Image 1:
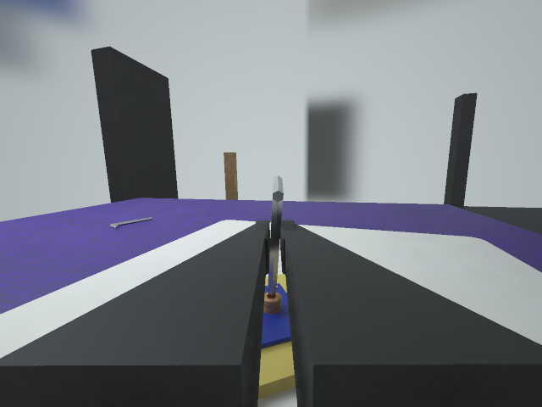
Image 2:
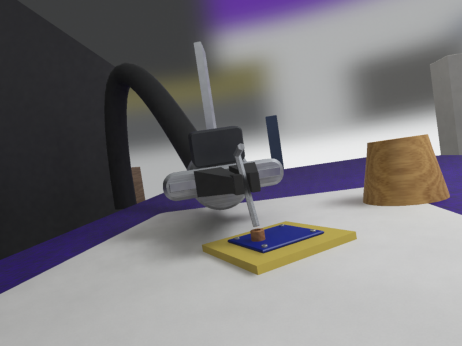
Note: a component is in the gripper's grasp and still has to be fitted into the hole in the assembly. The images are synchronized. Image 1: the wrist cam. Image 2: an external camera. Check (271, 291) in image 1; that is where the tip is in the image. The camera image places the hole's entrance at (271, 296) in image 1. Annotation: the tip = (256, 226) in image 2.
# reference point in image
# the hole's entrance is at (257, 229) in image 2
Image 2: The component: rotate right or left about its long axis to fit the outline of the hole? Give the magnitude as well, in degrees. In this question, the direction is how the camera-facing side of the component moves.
Hard to tell from this view: probably between 7 deg right and 47 deg right. A closer look or another angle would help.

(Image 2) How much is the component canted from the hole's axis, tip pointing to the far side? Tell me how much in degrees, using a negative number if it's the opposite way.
-13

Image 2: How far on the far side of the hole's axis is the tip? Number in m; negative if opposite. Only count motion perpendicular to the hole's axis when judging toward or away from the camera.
0.0000

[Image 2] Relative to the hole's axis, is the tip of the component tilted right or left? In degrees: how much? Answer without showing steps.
Right, 7 deg

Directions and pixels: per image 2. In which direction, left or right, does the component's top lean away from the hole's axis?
Left
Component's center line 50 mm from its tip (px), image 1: (277, 206)
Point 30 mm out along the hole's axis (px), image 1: (271, 242)
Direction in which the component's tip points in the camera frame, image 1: [-0.05, 0.92, 0.40]
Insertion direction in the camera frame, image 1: [0.02, 0.99, 0.16]
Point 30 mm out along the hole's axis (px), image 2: (251, 189)
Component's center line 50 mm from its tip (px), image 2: (239, 161)
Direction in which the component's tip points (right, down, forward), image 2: [0.25, 0.95, -0.19]
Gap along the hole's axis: 0.0025 m
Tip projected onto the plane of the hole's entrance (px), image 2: (257, 229)
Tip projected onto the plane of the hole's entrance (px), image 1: (271, 296)

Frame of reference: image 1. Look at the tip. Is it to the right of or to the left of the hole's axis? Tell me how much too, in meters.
0.0000 m
